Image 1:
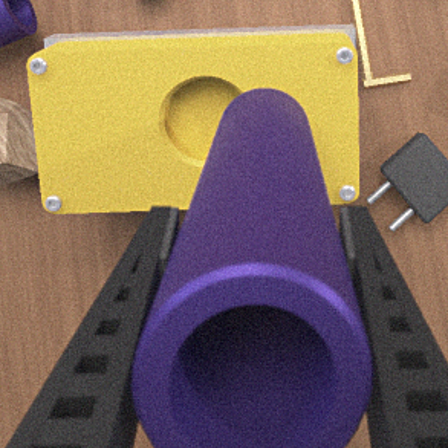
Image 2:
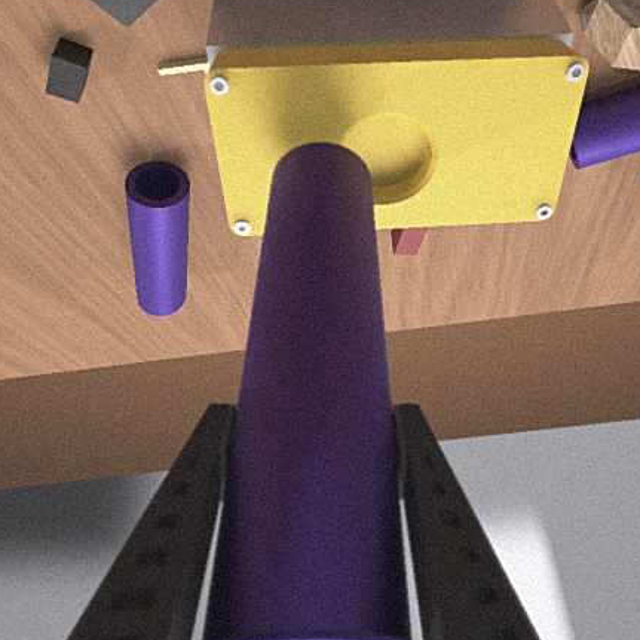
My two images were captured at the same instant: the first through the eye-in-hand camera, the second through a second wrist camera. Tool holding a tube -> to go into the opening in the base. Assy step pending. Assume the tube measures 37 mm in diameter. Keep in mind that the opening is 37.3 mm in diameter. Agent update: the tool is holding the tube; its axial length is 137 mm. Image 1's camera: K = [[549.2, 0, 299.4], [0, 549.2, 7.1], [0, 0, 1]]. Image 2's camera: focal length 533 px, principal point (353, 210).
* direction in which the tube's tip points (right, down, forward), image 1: [-0.05, -0.05, 1.00]
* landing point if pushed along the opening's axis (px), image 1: (266, 120)
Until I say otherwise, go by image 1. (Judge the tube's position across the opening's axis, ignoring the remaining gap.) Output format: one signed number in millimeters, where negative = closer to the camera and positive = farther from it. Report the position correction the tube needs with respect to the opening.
8
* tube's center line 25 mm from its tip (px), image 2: (320, 229)
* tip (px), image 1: (264, 133)
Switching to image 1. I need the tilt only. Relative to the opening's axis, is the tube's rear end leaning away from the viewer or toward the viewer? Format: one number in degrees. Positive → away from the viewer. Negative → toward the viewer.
-6
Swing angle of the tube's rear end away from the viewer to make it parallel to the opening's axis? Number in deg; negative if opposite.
6
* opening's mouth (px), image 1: (206, 122)
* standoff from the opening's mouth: 15 mm
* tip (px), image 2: (321, 184)
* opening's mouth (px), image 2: (385, 161)
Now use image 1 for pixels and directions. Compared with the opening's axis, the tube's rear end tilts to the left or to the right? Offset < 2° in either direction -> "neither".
neither
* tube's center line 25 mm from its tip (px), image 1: (263, 152)
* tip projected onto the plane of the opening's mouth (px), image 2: (321, 164)
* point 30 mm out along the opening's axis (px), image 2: (396, 203)
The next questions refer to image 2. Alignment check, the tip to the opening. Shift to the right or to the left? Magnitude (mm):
25 mm right
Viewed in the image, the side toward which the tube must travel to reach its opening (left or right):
Right
